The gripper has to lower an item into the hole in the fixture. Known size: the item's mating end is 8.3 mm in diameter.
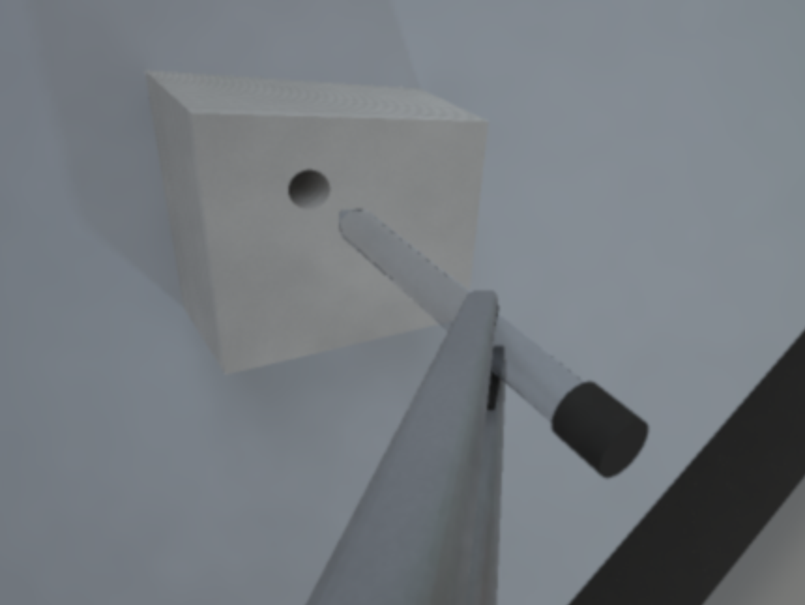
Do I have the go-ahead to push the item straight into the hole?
No. Move the item 4 mm to the right and 9 mm toward the bottom of the picture. Then slide it straight in.
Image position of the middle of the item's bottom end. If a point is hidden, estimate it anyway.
[343, 214]
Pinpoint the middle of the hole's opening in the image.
[309, 189]
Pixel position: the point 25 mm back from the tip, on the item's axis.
[396, 258]
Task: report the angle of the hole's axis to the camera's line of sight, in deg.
28
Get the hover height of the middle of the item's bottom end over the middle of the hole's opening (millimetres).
37
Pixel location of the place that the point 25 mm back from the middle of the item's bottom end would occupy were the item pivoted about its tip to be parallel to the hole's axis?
[396, 258]
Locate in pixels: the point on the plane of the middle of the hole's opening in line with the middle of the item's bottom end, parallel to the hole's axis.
[282, 163]
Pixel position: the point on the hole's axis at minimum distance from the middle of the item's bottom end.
[370, 241]
